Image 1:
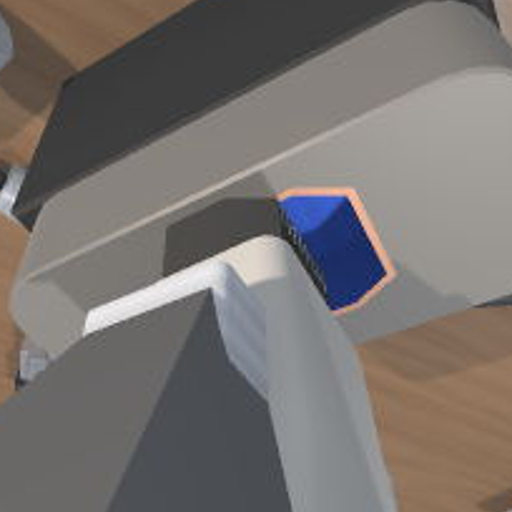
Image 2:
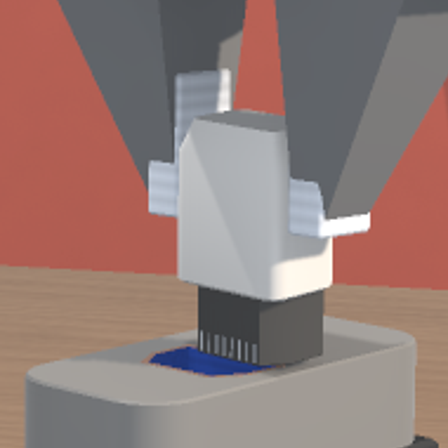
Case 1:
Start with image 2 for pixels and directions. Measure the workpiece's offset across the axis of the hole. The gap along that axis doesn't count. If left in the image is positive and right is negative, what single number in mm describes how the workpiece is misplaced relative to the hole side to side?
-8 mm
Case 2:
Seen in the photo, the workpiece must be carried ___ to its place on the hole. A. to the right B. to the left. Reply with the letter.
B
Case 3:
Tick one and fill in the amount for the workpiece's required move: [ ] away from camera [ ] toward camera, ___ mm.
Toward camera, 2 mm
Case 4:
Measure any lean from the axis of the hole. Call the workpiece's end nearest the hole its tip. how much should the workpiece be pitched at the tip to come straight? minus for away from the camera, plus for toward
+2.3°
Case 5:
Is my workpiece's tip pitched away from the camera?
Yes.
